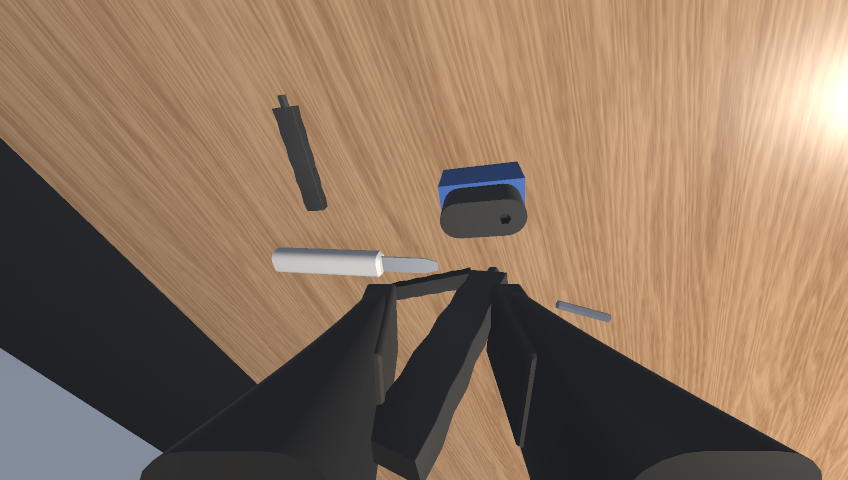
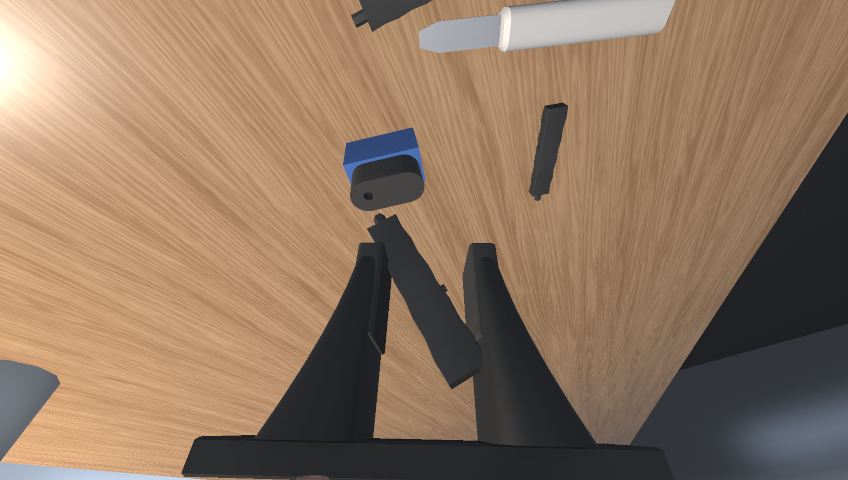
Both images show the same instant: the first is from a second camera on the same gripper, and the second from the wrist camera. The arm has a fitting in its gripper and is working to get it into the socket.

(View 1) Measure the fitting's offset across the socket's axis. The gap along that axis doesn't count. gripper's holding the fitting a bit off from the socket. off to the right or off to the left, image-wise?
to the left

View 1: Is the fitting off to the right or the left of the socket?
It's off to the left.

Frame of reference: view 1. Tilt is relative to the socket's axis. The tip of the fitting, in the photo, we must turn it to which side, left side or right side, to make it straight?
left

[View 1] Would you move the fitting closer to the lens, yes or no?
Yes

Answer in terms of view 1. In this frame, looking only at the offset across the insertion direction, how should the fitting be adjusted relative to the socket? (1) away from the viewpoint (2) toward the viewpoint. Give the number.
2

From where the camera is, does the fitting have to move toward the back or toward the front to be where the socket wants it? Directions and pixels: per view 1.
front

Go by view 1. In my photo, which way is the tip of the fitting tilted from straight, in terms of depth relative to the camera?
Away from the camera
